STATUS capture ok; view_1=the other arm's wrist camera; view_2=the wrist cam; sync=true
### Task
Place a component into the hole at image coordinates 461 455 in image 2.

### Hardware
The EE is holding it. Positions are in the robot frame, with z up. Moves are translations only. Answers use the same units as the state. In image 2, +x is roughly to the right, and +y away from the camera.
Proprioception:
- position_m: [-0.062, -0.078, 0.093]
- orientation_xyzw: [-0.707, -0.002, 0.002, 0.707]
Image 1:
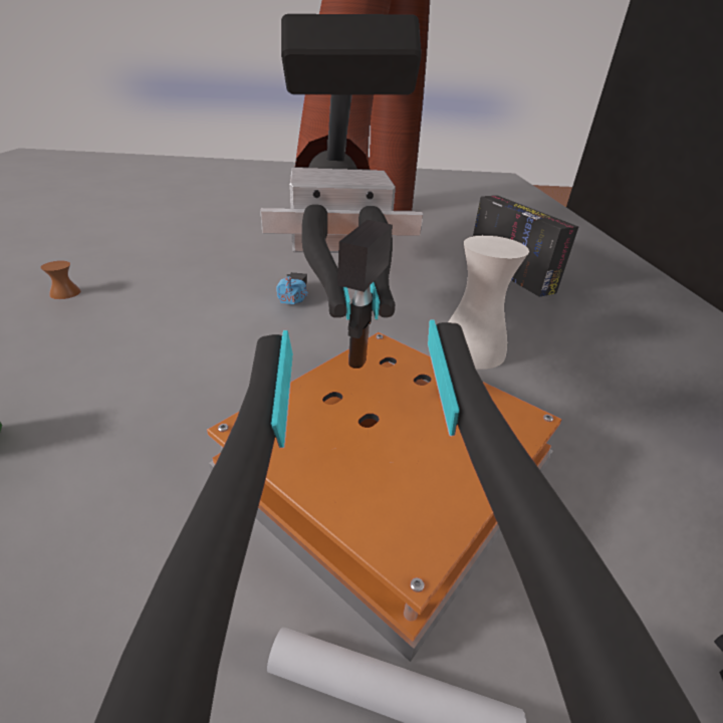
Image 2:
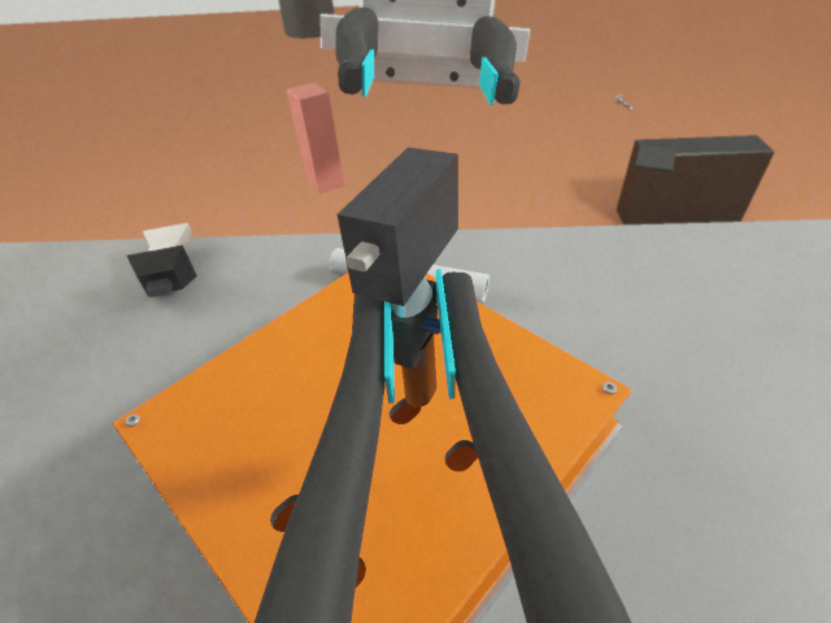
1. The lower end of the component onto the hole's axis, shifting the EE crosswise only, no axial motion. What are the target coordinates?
[-0.051, -0.083, 0.093]
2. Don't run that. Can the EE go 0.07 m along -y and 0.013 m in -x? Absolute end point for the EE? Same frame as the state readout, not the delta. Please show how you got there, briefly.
Now at [-0.062, -0.078, 0.093]
Move by [-0.013, -0.070, 0.000]
x: -0.062 - 0.013 = -0.075
y: -0.078 - 0.070 = -0.148
z: 0.093 + 0.000 = 0.093
=> [-0.075, -0.148, 0.093]
